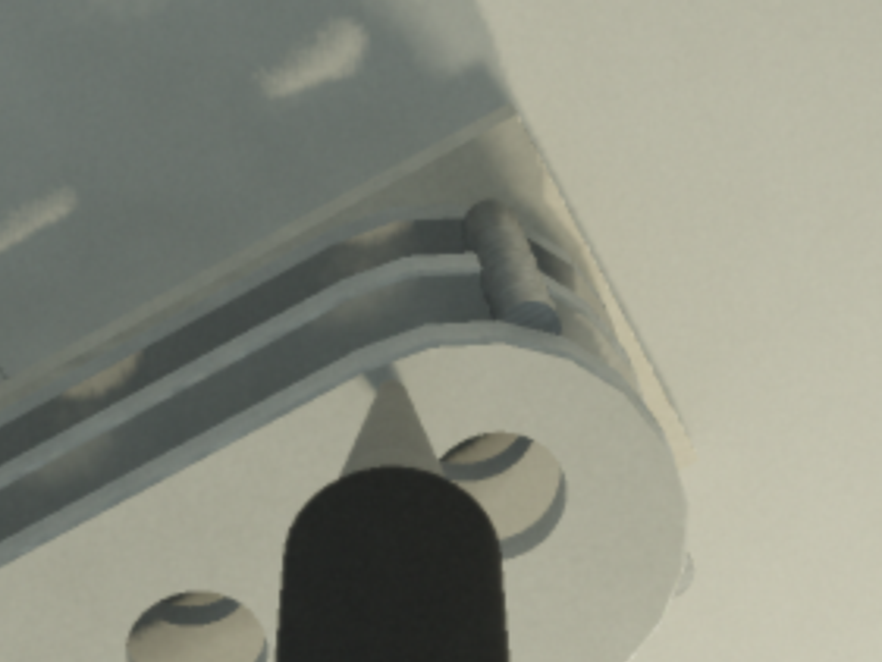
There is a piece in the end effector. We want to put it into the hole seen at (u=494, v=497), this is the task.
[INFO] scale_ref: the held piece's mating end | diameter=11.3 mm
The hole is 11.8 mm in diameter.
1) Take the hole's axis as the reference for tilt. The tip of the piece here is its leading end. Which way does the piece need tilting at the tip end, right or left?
Left
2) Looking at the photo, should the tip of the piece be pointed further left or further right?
It should be pointed further left.
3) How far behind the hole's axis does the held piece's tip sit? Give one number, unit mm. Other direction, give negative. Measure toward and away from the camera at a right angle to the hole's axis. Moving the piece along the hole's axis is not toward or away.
-11.6
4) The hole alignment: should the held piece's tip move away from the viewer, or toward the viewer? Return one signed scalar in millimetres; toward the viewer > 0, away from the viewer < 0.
-11.6
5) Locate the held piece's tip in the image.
[392, 392]
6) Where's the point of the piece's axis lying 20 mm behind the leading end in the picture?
[392, 515]
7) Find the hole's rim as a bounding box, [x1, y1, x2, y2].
[422, 432, 566, 561]
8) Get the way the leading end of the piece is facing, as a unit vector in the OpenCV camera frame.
[0.00, -0.52, 0.86]
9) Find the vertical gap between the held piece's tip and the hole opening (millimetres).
0.3 mm
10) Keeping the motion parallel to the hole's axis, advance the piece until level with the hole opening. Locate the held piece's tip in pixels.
[391, 391]
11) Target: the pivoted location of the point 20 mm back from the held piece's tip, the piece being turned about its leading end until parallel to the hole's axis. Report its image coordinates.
[421, 512]
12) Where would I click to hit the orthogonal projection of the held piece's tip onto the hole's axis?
[495, 499]
